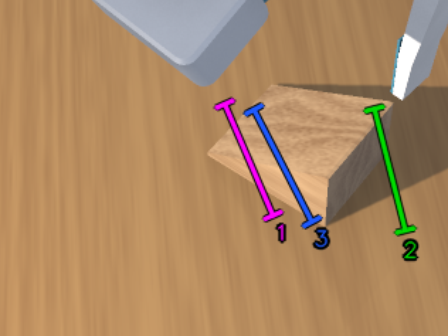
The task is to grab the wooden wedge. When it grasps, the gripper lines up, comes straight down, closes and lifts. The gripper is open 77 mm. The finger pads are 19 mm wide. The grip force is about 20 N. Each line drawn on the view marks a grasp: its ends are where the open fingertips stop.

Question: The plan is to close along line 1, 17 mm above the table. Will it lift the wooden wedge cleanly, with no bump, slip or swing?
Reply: No
